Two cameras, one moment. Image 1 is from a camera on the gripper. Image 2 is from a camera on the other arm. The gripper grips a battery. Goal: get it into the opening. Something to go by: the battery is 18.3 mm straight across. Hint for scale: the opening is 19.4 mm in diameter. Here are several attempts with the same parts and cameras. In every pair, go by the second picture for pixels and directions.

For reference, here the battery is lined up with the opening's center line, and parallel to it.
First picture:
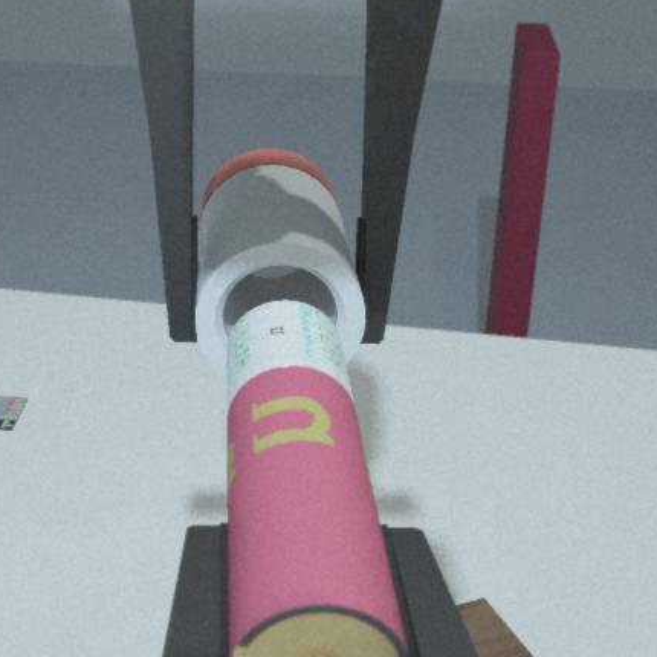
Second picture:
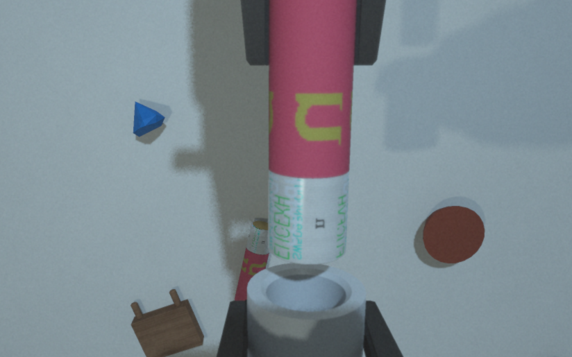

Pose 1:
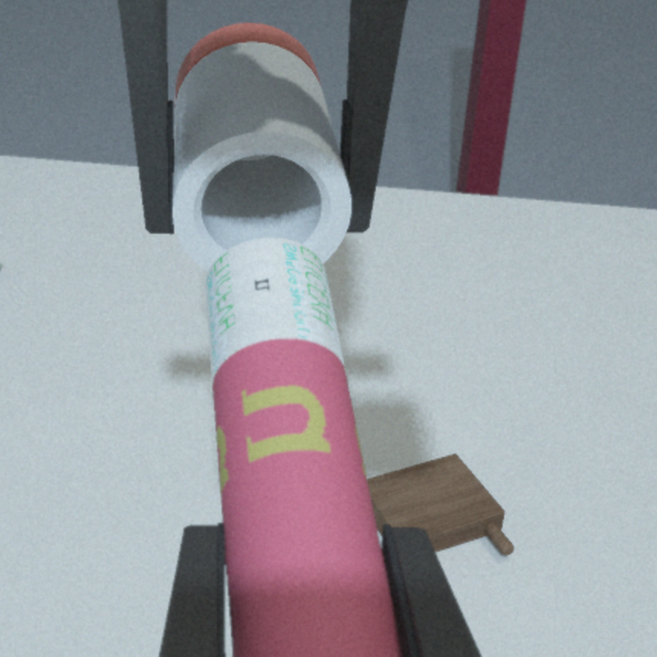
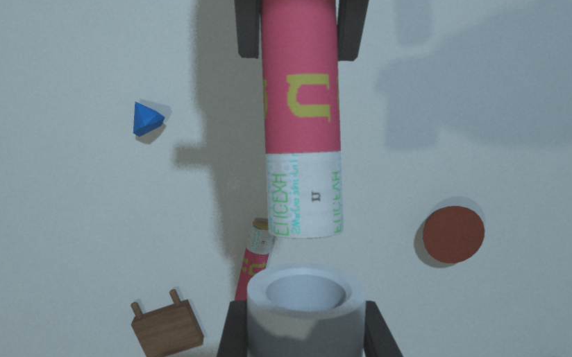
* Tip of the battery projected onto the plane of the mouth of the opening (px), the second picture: (304, 278)
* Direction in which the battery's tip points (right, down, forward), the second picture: [0.04, 1.00, 0.03]

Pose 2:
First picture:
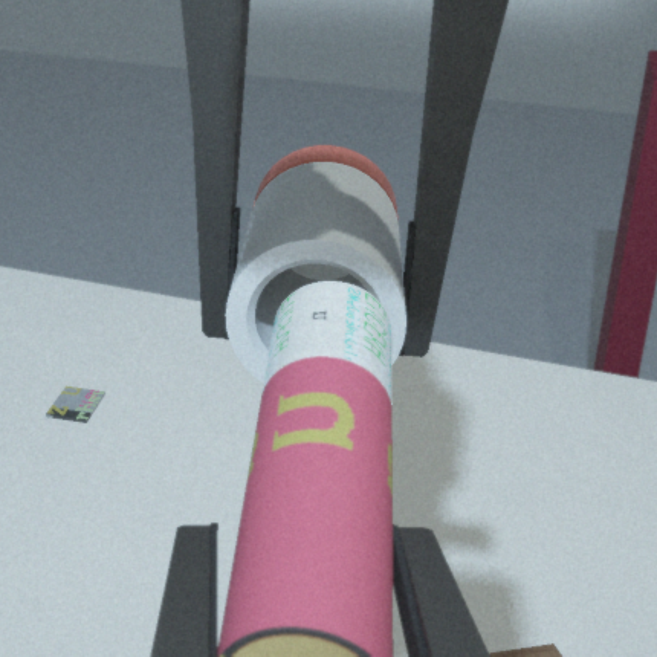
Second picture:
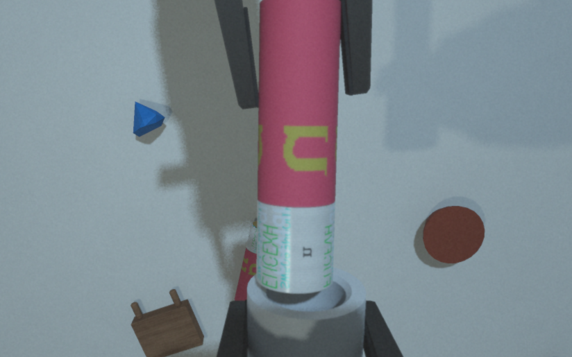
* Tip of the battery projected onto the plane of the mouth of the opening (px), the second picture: (294, 287)
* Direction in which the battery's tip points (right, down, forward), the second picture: [-0.01, 0.99, 0.11]

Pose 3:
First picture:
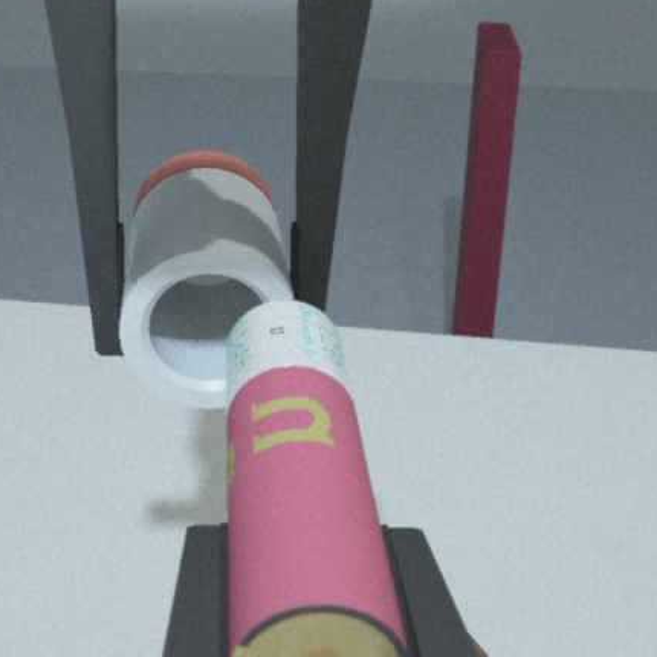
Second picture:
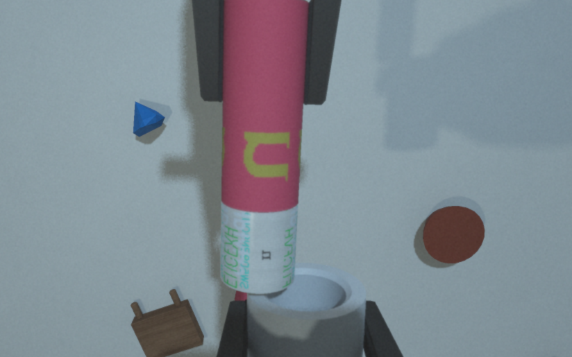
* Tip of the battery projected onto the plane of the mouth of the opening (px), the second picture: (257, 282)
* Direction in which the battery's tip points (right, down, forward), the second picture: [-0.03, 0.98, 0.22]

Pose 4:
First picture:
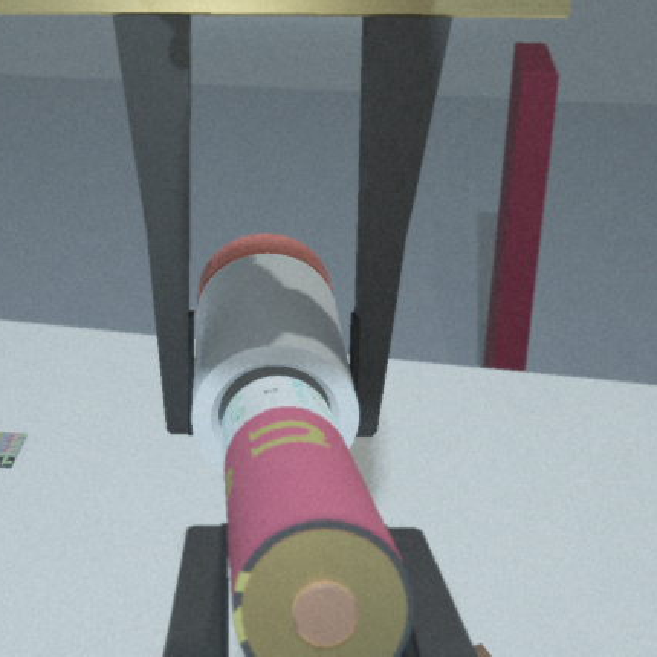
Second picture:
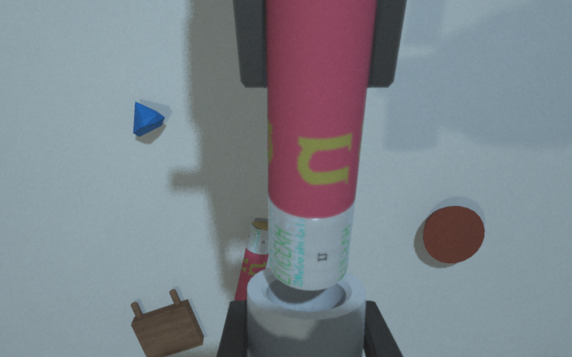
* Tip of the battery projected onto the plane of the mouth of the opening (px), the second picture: (307, 293)
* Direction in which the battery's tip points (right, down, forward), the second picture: [0.01, 0.86, 0.51]

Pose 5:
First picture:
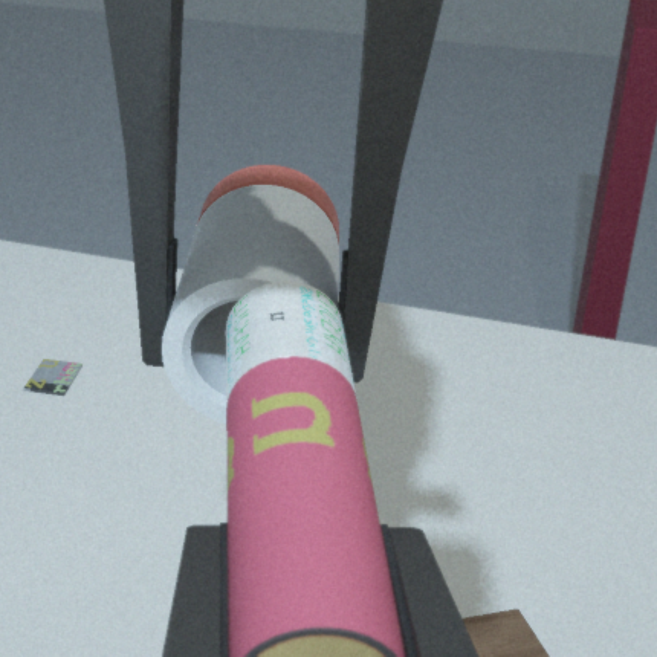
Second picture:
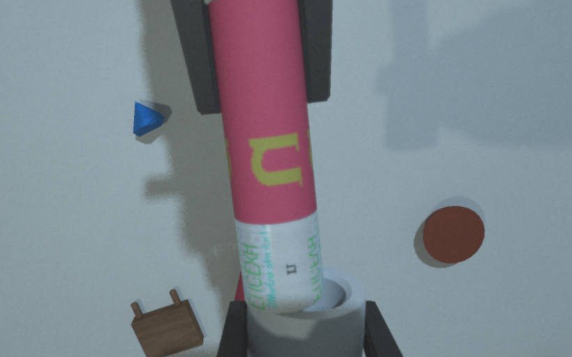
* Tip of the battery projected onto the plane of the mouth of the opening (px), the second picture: (284, 301)
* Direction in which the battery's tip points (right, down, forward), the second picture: [0.11, 0.98, 0.17]
